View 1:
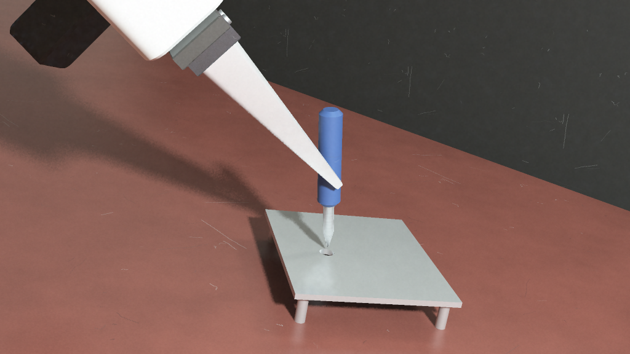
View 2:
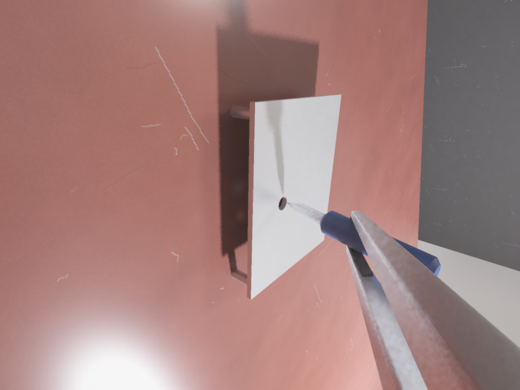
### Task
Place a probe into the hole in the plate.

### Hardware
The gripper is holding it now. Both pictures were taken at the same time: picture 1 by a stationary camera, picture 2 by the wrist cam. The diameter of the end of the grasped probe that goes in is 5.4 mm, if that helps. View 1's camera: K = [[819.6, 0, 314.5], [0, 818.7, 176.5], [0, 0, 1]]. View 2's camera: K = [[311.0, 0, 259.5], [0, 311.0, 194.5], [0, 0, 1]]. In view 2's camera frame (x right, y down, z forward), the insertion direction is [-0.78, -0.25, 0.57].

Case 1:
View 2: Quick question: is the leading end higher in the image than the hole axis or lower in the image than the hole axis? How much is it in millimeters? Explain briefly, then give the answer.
Leading end at (287, 202), hole at (282, 203)
Gap along the axis ≈ 2.5 mm
Pushed straight in, it lands at (283, 200)
Its miss has a component of 2.6 px toward the top of the picture
Scale that way ≈ 1.97 px/mm
Offset = 2.6 / 1.97 = 1.3 mm
=> 1.3 mm higher
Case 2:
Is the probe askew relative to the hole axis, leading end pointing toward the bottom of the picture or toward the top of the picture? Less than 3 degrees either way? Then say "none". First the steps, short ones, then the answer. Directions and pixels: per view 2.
Leading end at (287, 202)
50 mm back along its center line: (379, 246)
If it were straight, that would be at (388, 234)
The difference has a component of 14.3 px toward the bottom of the picture
At about 2.47 px/mm, that's 14.3 / 2.47 = 5.8 mm
Its back end leans asin(5.8 / 50) = 7° that way, so its leading end points toward the top of the picture
=> Up
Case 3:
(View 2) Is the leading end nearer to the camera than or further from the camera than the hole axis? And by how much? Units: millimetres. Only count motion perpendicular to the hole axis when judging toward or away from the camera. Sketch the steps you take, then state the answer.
View 2: leading end at (287, 202), hole at (282, 203)
View 1: leading end at (327, 246), hole at (326, 252)
Let g be the gap along the axis, d the offset away from view 2's camera, and s the offset downward in view 2
s ≈ -1.3 mm
In view 2 it looks 2.0 mm out along the axis: 0.87 g + 0.5 d = 2.0
In view 1 it looks -0.1 mm across the axis (right is positive): 0.98 d - 0.18 s = -0.1
Solving: g = 2.5 mm, d = -0.3 mm
=> 0.3 mm nearer
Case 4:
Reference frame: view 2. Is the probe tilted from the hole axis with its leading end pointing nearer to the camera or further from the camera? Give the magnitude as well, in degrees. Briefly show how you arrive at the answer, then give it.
Leading end at (287, 202)
50 mm back along its center line: (379, 246)
If it were straight, that would be at (388, 234)
The difference has a component of 3.2 px nearer to the camera
At about 0.54 px/mm, that's 3.2 / 0.54 = 5.9 mm
Its back end leans asin(5.9 / 50) = 7° that way, so its leading end points further from the camera
=> 7 degrees further
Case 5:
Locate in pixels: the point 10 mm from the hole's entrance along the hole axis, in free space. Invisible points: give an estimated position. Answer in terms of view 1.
(330, 233)
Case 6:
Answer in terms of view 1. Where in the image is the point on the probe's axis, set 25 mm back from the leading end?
(328, 200)
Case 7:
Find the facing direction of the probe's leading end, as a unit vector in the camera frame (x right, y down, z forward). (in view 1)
[-0.01, 0.92, 0.40]
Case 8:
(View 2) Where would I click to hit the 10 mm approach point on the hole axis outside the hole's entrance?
(299, 208)
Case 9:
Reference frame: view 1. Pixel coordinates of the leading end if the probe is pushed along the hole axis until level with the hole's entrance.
(326, 251)
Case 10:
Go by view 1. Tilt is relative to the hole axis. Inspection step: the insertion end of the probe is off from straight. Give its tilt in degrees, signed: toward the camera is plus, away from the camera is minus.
-5°
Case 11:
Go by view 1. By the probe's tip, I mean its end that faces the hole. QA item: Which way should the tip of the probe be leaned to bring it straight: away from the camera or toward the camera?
The tip should be leaned 5° toward the camera.
